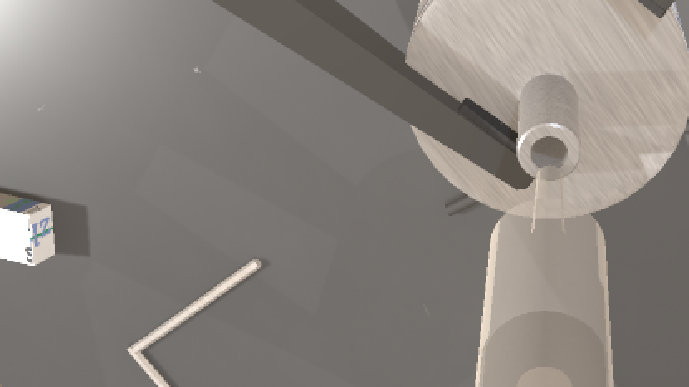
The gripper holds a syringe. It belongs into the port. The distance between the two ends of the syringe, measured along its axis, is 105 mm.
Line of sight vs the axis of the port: 27.5°
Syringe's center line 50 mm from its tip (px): (545, 359)
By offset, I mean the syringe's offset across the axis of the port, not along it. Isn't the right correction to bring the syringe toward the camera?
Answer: Yes
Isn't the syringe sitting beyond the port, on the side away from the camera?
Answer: Yes
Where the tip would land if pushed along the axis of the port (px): (549, 176)
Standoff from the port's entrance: 0.2 mm
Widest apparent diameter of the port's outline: 38 px
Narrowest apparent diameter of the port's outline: 34 px
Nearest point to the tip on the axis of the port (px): (549, 154)
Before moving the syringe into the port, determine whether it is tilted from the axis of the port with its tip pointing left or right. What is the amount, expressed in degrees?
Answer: Right, 0.8°
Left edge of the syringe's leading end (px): (537, 176)
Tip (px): (549, 176)
